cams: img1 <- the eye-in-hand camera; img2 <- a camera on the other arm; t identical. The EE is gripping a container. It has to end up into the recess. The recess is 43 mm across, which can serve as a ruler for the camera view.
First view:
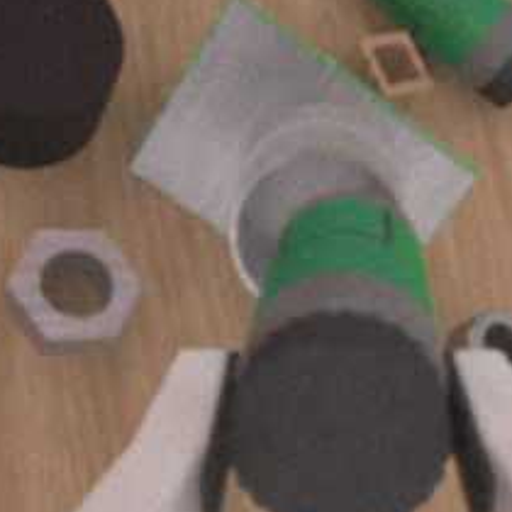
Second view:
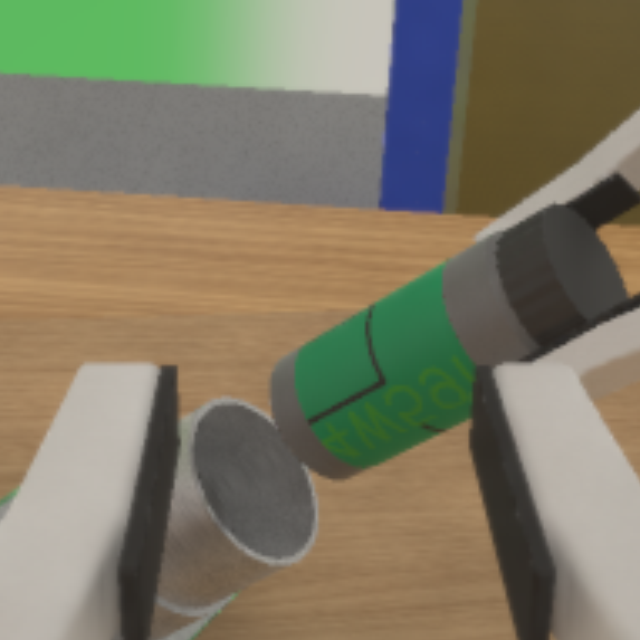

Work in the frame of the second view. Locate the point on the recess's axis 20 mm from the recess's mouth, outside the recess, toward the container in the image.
[312, 446]
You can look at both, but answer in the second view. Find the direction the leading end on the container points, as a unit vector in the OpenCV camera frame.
[-0.70, 0.41, 0.58]
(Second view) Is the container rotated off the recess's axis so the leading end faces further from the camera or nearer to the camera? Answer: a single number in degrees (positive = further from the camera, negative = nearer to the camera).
2
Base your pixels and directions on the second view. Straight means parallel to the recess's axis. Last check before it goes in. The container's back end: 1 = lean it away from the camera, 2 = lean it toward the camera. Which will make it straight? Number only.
1
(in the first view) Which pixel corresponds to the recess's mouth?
[319, 238]
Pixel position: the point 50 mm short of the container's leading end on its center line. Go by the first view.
[342, 352]
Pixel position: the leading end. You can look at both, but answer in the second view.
[313, 419]
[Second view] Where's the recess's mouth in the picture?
[255, 479]
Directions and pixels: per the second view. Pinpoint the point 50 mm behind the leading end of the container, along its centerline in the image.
[472, 333]
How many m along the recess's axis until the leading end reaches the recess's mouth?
0.022 m
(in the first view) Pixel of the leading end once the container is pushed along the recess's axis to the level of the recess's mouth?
[345, 231]
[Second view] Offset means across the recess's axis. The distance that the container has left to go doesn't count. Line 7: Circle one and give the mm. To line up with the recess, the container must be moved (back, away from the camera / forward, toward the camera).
Forward, toward the camera, 4 mm
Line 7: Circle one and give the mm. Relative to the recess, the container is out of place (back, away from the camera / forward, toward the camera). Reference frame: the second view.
Back, away from the camera, 4 mm
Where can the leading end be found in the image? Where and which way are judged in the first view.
[347, 259]
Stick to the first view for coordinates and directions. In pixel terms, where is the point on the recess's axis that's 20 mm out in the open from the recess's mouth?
[319, 264]
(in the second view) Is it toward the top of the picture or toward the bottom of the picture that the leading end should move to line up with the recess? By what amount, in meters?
down, 0.006 m
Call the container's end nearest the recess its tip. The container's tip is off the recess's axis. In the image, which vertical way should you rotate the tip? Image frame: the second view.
Down
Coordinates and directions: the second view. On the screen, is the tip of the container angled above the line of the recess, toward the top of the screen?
Yes
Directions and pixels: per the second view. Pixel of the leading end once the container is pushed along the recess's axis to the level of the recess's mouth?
[251, 455]
